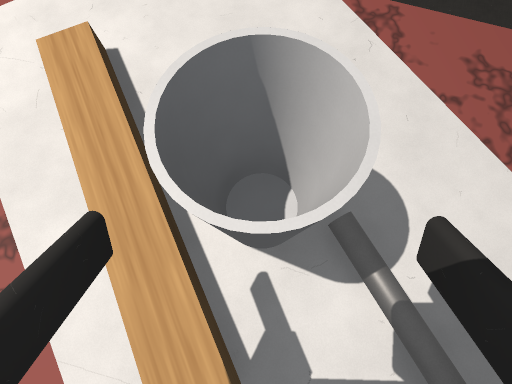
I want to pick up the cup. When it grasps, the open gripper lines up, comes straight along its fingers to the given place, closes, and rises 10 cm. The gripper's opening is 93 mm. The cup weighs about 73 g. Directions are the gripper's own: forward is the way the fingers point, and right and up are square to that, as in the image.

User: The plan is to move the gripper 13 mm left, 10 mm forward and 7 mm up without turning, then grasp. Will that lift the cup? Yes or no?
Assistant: No
